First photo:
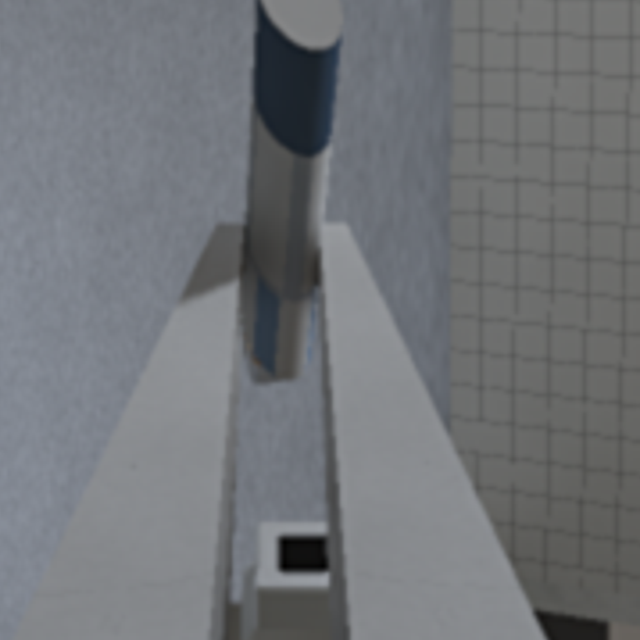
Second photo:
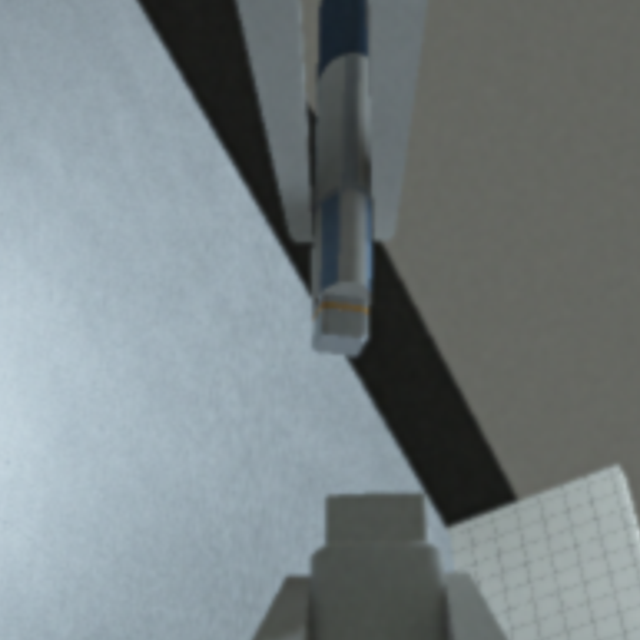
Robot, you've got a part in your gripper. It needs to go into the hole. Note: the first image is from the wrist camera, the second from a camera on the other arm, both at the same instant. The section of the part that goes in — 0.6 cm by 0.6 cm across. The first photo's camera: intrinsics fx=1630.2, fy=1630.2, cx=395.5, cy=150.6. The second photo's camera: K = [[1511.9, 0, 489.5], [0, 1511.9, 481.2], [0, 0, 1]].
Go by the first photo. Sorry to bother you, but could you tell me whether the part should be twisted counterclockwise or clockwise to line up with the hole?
Clockwise
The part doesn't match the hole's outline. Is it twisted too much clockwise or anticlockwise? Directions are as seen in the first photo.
anticlockwise
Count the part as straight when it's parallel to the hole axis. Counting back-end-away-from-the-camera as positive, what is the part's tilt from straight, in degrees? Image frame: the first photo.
-14 degrees
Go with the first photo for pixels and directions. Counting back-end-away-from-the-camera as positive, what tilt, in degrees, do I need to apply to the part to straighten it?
14 degrees
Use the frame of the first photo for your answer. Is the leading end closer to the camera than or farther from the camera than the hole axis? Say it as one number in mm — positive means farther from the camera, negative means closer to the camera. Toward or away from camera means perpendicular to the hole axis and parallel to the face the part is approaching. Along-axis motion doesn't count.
+1.7
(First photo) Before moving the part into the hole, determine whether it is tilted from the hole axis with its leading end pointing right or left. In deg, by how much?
2 degrees left
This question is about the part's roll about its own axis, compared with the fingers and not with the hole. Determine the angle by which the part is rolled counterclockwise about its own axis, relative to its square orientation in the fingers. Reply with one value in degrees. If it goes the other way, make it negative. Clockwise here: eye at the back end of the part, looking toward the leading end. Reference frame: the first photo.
+15
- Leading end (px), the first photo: (273, 361)
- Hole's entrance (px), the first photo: (304, 553)
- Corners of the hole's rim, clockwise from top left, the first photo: (276, 533), (331, 533), (333, 573), (276, 573)
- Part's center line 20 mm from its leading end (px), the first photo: (282, 237)
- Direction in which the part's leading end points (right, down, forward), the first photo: [-0.10, 0.73, 0.68]
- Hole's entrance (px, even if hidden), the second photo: (376, 517)
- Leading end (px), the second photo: (339, 345)
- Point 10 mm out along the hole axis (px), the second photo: (374, 446)
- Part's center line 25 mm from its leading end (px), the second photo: (342, 170)
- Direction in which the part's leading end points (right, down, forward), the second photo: [0.01, 0.95, -0.32]
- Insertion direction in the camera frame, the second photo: [0.06, 0.84, -0.54]
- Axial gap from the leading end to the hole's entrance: 26.5 mm
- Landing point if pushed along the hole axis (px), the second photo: (340, 526)
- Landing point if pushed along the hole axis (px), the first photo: (268, 542)
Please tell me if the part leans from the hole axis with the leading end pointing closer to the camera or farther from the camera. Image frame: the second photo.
Farther
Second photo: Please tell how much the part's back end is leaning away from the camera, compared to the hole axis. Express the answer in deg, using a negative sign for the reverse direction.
-14
